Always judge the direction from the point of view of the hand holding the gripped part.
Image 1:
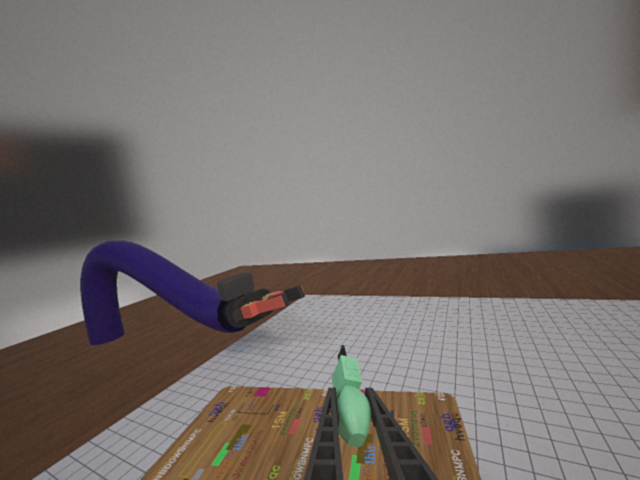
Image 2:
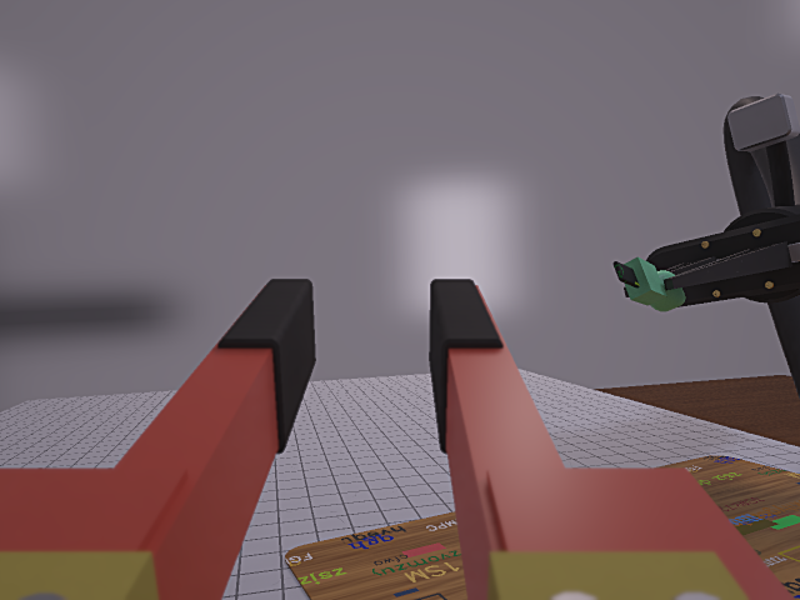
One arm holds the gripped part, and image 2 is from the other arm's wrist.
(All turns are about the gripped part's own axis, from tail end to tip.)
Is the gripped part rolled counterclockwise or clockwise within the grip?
Clockwise
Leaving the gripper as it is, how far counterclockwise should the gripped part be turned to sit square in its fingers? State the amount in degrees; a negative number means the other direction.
17.5
